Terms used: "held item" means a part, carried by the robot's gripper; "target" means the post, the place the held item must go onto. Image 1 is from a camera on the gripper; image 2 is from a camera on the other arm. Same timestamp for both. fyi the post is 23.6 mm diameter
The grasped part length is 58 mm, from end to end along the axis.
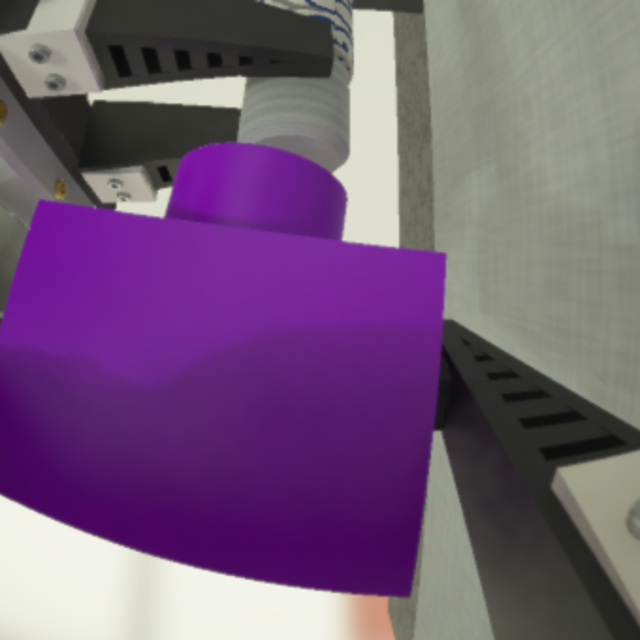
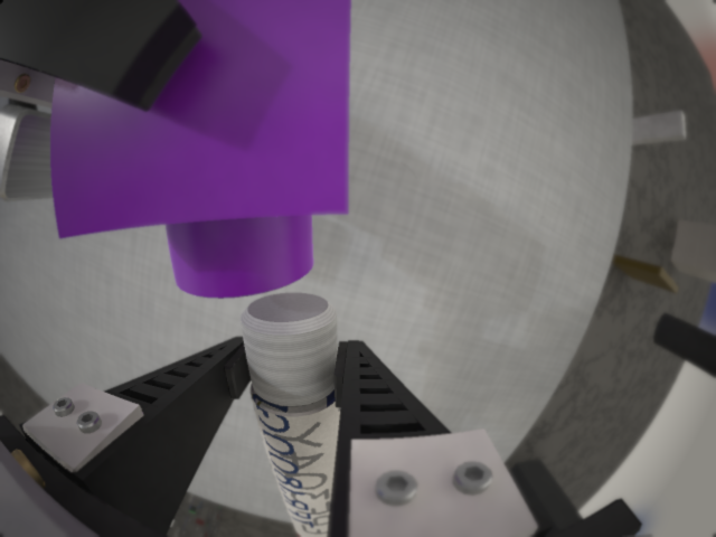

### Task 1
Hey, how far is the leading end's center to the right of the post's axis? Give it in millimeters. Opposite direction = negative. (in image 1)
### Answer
-5

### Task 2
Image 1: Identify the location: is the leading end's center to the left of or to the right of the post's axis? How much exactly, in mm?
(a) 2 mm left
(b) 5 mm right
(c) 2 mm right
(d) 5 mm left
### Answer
d

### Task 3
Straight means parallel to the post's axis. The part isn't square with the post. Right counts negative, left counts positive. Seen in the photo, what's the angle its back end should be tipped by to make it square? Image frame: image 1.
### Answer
-7°

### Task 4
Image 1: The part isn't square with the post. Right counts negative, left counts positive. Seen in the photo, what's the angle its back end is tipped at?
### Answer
7°

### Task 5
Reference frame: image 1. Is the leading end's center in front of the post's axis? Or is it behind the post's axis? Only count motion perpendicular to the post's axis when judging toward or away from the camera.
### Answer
in front

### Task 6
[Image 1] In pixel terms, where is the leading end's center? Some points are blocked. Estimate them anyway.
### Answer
(262, 187)

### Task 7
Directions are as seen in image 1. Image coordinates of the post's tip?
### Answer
(292, 160)

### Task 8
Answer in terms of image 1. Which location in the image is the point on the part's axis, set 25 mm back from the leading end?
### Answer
(234, 325)

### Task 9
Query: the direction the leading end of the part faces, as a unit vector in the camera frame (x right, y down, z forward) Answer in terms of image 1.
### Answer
[0.12, -0.90, 0.41]

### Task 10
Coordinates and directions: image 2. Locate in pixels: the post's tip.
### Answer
(287, 305)

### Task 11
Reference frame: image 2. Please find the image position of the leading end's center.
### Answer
(243, 267)

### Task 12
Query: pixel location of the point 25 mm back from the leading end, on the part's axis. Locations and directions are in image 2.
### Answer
(235, 149)

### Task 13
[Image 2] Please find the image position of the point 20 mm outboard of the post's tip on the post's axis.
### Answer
(283, 220)

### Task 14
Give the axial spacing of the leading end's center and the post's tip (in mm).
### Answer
10

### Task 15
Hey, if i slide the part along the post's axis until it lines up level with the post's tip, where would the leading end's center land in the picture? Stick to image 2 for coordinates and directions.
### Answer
(248, 312)

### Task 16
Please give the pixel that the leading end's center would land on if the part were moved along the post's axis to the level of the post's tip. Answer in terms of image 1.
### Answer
(266, 138)

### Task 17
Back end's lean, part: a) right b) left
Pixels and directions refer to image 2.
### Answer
b

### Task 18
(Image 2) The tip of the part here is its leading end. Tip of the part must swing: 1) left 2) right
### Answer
1
